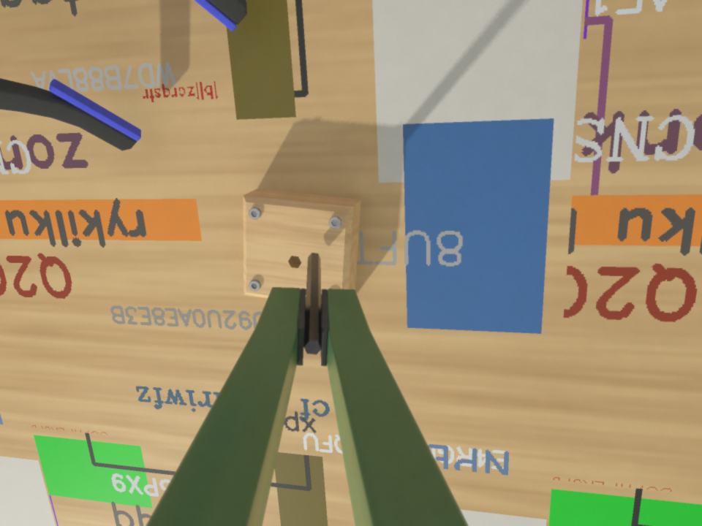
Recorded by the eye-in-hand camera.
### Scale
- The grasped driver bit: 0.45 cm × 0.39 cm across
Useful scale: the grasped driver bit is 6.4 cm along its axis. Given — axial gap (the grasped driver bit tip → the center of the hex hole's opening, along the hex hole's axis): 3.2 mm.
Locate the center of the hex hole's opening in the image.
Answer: [294, 261]
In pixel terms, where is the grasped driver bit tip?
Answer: [314, 257]
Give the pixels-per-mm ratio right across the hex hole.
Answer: 2.7
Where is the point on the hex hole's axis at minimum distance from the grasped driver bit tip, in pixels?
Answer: [291, 264]
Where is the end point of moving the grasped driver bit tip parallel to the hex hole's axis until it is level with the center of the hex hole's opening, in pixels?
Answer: [316, 255]
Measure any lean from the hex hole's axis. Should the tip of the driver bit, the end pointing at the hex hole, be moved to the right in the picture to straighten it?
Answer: Yes
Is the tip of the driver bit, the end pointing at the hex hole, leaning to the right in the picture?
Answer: No
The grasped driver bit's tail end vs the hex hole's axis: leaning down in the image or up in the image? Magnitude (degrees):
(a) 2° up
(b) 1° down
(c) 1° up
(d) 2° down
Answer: d
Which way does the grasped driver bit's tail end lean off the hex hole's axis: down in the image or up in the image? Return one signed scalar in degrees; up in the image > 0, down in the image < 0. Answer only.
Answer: -2
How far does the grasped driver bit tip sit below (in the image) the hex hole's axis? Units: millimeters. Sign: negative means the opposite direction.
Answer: -3.1
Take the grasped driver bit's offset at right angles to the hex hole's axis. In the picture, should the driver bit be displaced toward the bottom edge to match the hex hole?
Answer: Yes
